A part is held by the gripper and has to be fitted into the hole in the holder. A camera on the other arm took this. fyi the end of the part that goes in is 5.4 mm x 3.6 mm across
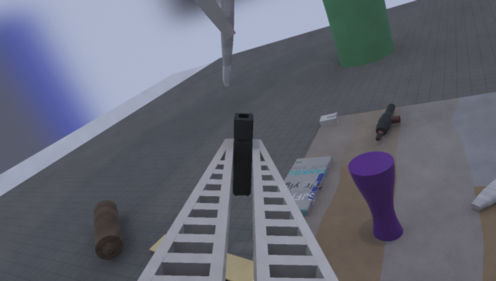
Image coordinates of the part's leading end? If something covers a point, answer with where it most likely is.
(226, 85)
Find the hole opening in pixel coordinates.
(243, 115)
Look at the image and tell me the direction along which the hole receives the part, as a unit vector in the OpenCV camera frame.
[-0.03, 0.94, 0.34]
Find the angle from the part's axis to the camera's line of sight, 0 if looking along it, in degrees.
79°
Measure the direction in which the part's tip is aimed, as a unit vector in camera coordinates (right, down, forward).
[-0.03, 0.94, 0.34]
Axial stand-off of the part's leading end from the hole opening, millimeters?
8 mm
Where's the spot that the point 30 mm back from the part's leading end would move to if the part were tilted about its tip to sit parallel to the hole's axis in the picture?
(227, 20)
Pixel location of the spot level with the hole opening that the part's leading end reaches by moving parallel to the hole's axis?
(226, 101)
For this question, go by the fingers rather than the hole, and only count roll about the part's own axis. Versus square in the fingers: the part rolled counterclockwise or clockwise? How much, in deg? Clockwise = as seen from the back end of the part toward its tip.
Unclear from this view: probably between 14° clockwise and 28° counterclockwise. I'd look again from closer, or from another side.
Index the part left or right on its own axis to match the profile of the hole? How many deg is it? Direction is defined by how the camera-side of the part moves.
Unclear from this view: somewhere between 24° left and 18° right. A closer look or another angle would help.
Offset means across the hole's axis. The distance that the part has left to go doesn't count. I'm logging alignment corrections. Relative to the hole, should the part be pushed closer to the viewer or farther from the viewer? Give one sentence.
It should be pushed closer to the viewer.
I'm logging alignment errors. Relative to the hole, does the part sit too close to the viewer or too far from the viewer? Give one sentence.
It sits too far from the viewer.
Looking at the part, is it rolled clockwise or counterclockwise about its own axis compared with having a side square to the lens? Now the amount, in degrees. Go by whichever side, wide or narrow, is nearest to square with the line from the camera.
Unclear from this view: probably between 17° clockwise and 25° counterclockwise. A closer look or another angle would help.
